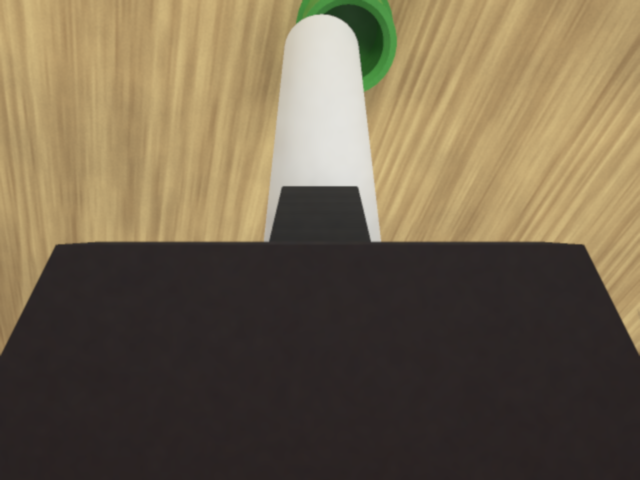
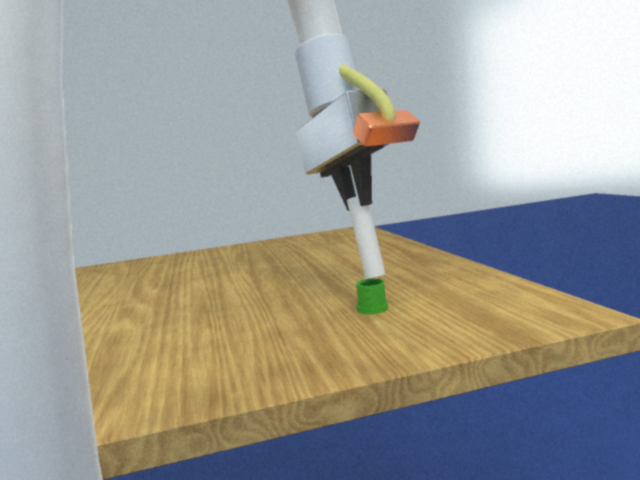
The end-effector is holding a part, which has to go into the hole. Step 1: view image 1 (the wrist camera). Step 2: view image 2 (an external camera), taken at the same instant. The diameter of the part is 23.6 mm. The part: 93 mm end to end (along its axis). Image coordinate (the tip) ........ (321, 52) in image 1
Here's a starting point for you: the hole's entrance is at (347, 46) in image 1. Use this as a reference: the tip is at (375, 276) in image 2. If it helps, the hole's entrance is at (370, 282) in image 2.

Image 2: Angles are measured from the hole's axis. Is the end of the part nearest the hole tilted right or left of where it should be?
right
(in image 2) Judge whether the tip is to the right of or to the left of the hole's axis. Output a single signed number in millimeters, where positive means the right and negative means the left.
+7
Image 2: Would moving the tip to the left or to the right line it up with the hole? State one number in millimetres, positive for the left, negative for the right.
+7
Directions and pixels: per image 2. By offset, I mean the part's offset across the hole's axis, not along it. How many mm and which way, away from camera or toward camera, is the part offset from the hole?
5 mm away from the camera.
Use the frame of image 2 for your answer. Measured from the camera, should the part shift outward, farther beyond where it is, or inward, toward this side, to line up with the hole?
Inward
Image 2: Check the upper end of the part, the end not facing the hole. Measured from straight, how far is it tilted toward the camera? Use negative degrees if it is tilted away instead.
-11°
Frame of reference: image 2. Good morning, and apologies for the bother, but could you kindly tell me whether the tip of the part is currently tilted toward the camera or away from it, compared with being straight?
Toward
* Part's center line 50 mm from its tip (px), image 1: (321, 151)
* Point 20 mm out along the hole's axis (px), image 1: (350, 62)
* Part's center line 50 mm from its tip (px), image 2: (365, 233)
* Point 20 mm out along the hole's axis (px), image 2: (368, 265)
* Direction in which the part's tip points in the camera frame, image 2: [0.22, 0.97, -0.03]
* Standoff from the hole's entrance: 5 mm
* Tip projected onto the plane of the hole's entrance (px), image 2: (375, 280)
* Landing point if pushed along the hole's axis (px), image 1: (321, 48)
